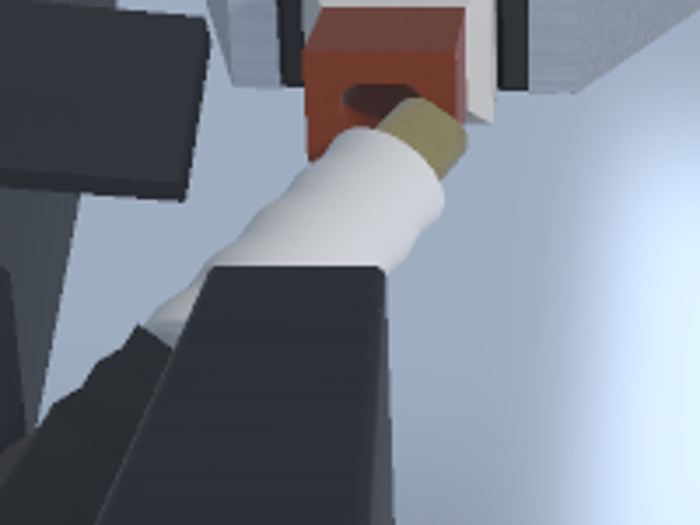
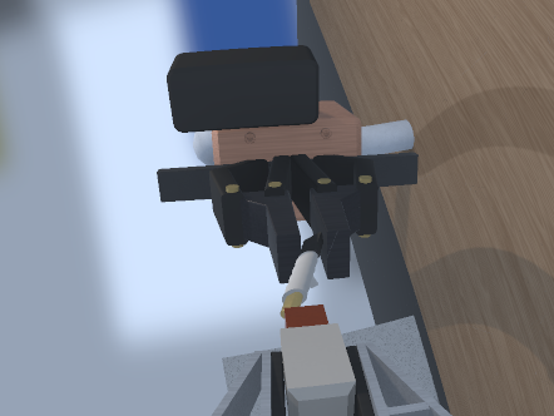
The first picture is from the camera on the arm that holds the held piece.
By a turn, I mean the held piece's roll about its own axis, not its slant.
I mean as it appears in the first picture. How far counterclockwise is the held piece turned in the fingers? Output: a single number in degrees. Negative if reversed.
-31
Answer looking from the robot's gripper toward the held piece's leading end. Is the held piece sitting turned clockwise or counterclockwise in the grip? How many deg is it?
31° clockwise
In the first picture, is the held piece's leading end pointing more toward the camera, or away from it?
Away
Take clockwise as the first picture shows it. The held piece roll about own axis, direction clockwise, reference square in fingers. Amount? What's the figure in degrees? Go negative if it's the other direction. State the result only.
31
